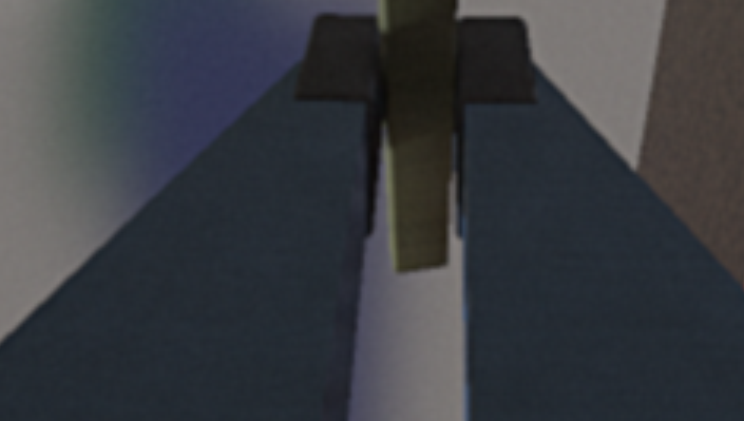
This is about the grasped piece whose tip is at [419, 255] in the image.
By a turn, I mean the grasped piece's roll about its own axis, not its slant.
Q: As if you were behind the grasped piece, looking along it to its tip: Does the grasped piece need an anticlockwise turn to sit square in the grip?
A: No

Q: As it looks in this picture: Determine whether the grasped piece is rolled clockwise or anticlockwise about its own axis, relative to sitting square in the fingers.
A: Anticlockwise

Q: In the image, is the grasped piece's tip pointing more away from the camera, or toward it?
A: Away
